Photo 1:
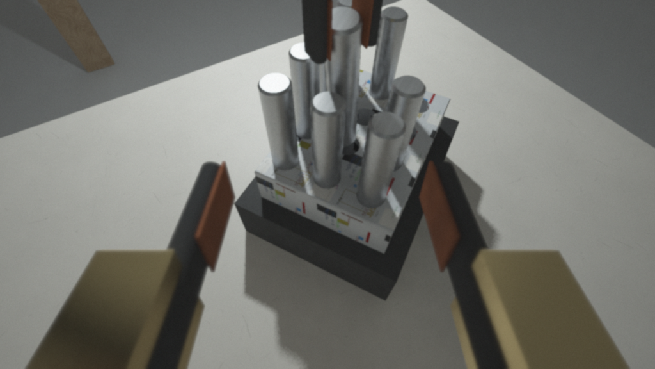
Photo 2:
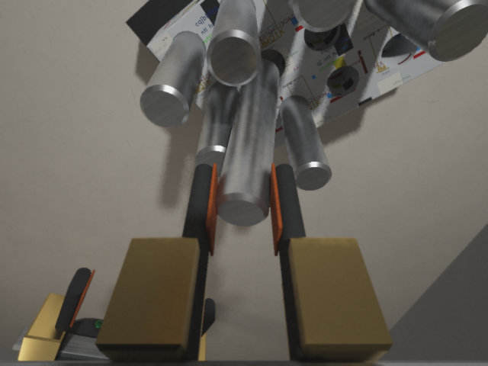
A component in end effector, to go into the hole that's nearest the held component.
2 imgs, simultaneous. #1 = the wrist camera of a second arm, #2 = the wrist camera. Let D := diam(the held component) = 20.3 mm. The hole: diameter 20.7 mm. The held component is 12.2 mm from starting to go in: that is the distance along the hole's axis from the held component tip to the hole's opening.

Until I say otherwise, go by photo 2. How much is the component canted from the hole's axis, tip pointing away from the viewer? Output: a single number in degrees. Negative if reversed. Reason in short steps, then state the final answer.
If it were straight, the component would be seen about 23° from end-on
It's seen about 28° from end-on
Its rear end leans 28 - 23 = 5° away from the viewer, so its tip points toward the viewer
Answer: -5
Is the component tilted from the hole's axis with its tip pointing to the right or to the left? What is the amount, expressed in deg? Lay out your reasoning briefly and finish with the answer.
Tip at x=262, y=74
50 mm back along its center line: x=254, y=126
If it were straight, that would be at x=267, y=118
The difference has a component of 14.7 px to the left
At about 2.13 px/mm, that's 14.7 / 2.13 = 6.9 mm
Its rear end leans asin(6.9 / 50) = 8° that way, so its tip points to the right
Answer: Right, 8°
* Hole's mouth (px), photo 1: x=347, y=144
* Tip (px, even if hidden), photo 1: x=342, y=136
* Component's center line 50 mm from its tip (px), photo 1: x=342, y=90
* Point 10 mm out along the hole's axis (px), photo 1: x=347, y=136
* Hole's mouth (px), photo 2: x=269, y=66
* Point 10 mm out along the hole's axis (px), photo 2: x=270, y=73
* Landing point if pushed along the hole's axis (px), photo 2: x=261, y=66
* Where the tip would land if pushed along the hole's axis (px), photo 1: x=341, y=147
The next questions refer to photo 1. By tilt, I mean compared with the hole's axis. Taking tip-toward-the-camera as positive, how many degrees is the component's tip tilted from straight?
-9 degrees
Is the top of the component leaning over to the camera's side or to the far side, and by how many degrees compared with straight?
To the camera's side, 9 degrees.
